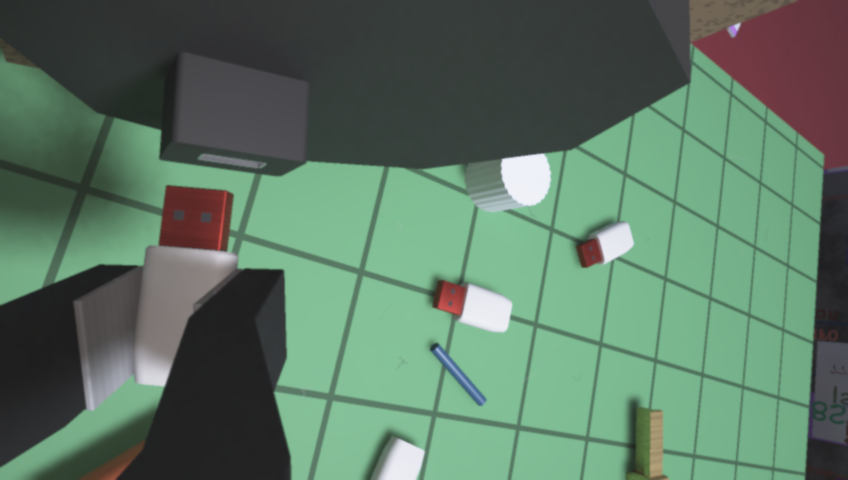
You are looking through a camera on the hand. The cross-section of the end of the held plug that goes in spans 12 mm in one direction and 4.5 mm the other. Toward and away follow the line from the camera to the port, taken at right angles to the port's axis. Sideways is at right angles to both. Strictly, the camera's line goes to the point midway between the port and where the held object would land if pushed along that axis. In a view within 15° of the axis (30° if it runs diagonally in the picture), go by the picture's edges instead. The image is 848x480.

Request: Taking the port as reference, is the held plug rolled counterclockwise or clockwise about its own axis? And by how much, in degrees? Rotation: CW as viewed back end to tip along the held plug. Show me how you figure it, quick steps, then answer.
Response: Across its tip, its midline runs from (170, 186) to (230, 191)
Matched to the port, that would run from (167, 184) to (231, 194)
So it's rolled about 32° counterclockwise
=> Counterclockwise, 32°

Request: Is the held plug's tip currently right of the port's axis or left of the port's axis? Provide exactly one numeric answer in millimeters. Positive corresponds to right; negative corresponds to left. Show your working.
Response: Tip at (200, 189), port at (232, 161)
Gap along the axis ≈ 6.7 mm
Pushed straight in, it lands at (202, 156)
Its miss has a component of 30.0 px left
Scale that way ≈ 5.29 px/mm
Offset = 30.0 / 5.29 = 5.7 mm
=> -5.7

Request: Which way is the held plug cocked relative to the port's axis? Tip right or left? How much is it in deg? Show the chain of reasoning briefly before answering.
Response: Tip at (200, 189)
20 mm back along its center line: (188, 290)
If it were straight, that would be at (193, 290)
The difference has a component of 5.6 px left
At about 5.57 px/mm, that's 5.6 / 5.57 = 1.0 mm
Its back end leans asin(1.0 / 20) = 3° that way, so its tip points right
=> Right, 3°

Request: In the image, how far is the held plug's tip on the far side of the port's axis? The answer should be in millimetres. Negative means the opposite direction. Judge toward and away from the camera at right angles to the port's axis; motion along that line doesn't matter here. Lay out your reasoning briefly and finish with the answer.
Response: Tip at (200, 189), port at (232, 161)
Gap along the axis ≈ 6.7 mm
Pushed straight in, it lands at (202, 156)
Its miss has a component of 1.8 px towards the camera
Scale that way ≈ 1.08 px/mm
Offset = 1.8 / 1.08 = 1.7 mm
=> -1.7

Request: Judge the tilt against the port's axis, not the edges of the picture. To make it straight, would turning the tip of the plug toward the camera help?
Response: No

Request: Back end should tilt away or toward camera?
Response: toward

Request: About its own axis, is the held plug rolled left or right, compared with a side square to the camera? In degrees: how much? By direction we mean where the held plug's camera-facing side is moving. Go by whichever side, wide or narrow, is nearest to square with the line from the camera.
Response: Left, 22°

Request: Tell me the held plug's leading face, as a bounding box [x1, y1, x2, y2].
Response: [165, 184, 234, 193]

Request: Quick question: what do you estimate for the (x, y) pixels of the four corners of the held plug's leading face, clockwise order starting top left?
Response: (165, 184), (226, 190), (234, 193), (175, 188)

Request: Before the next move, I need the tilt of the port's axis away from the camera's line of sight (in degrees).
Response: 78°

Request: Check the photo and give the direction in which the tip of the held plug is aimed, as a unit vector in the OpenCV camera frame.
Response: [0.09, -0.99, 0.08]
